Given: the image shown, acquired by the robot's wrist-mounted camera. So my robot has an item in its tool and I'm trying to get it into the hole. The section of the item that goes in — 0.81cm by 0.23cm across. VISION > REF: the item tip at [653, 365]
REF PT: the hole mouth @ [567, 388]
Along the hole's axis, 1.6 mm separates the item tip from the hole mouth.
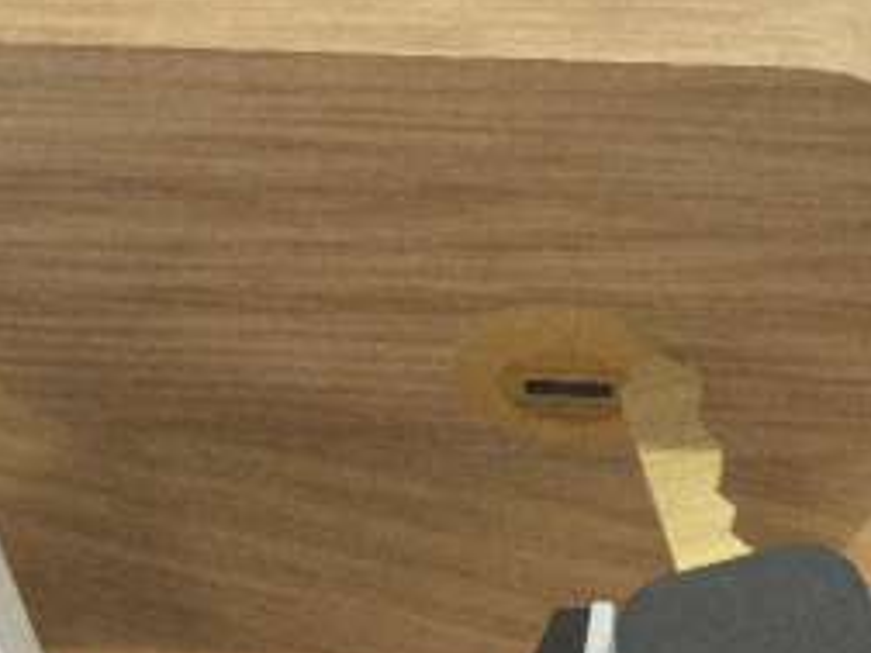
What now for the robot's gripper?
Tilt the item's rear end 19 deg left and 7 deg to the far side, pivoting on its leading end. Shift the item 8 mm left and 9 mm to the far side. Then guide it straight in.
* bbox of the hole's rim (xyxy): [522, 379, 612, 397]
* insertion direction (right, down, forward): [0.06, -0.86, 0.51]
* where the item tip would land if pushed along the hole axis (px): [655, 351]
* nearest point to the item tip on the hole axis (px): [566, 402]
